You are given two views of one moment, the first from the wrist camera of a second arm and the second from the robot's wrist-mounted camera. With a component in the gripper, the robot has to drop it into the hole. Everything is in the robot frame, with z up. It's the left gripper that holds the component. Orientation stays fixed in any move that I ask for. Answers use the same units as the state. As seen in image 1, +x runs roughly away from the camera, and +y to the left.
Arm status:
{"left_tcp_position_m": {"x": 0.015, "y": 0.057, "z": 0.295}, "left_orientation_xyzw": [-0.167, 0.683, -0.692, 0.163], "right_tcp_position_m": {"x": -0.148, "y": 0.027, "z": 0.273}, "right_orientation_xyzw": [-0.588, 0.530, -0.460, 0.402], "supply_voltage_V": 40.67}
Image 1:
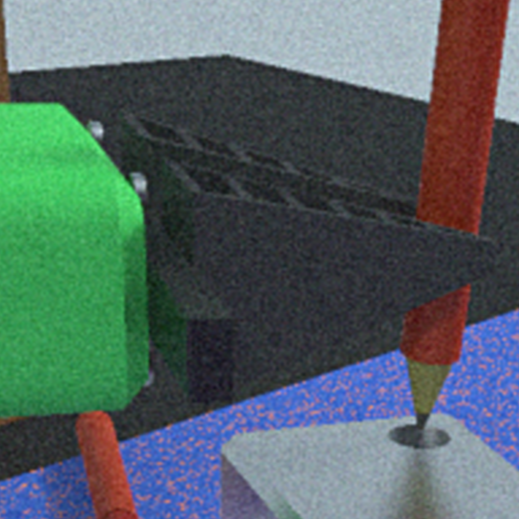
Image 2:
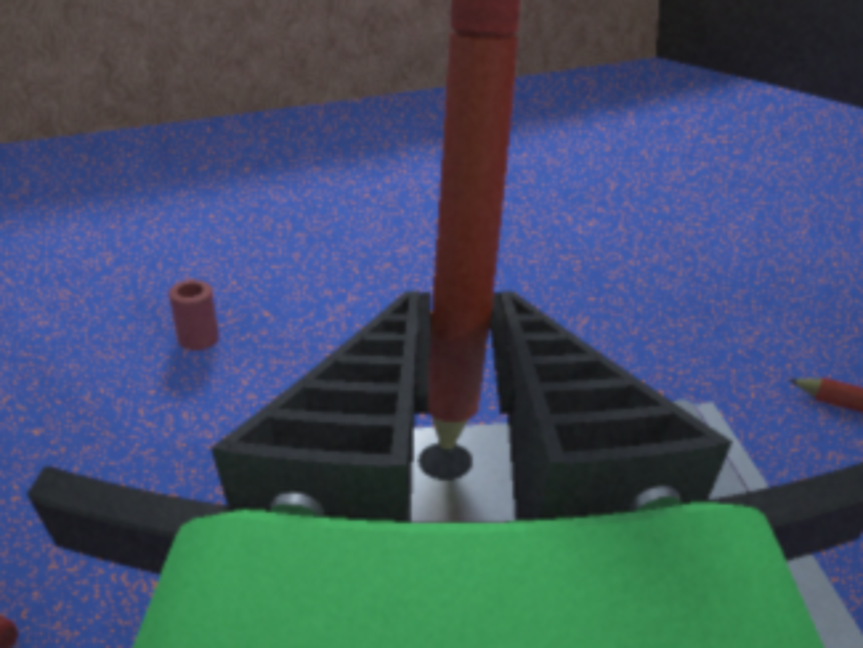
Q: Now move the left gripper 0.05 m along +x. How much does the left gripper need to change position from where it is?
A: {"x": 0.050, "y": 0.000, "z": 0.000}
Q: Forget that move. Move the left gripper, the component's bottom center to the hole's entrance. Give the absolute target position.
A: {"x": 0.015, "y": 0.057, "z": 0.294}
